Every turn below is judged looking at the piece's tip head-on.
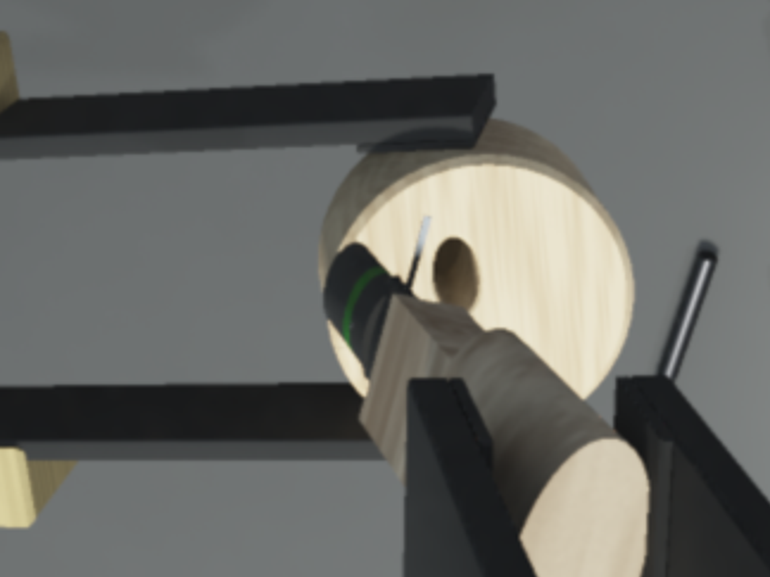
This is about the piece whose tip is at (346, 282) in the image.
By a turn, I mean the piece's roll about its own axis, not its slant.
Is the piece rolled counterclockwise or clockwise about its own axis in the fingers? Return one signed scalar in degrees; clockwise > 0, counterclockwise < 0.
-14
